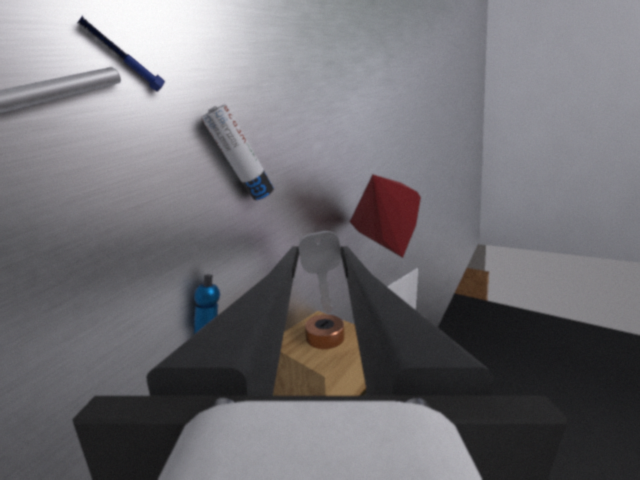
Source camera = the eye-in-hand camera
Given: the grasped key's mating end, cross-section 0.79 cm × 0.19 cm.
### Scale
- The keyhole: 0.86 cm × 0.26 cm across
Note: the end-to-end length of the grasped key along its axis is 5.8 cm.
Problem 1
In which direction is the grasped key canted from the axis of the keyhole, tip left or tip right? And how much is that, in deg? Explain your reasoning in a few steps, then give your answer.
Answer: Tip at (329, 312)
50 mm back along its center line: (319, 245)
If it were straight, that would be at (325, 242)
The difference has a component of 6.9 px left
At about 1.56 px/mm, that's 6.9 / 1.56 = 4.4 mm
Its tail end leans asin(4.4 / 50) = 5° that way, so its tip points right
Answer: 5° right
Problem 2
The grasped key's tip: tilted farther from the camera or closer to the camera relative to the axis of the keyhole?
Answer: farther
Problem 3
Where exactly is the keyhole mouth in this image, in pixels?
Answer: (324, 323)
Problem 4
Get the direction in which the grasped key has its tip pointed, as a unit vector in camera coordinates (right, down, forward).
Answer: [0.14, 0.93, 0.34]
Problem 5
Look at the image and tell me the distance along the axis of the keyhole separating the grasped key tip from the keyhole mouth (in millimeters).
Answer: 8.5
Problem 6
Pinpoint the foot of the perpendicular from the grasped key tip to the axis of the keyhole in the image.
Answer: (323, 312)
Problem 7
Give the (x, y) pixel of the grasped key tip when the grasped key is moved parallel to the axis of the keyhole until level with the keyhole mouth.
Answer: (329, 322)
